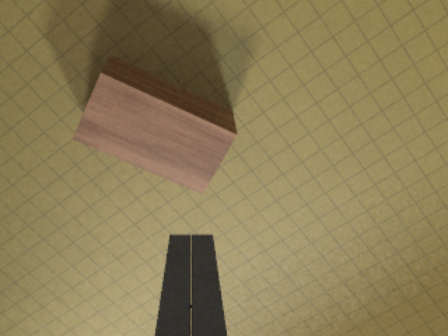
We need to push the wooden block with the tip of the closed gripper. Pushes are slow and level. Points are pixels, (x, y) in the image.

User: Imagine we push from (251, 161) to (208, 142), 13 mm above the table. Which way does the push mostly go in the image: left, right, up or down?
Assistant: left

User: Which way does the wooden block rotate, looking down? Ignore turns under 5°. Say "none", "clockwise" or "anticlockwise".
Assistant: none
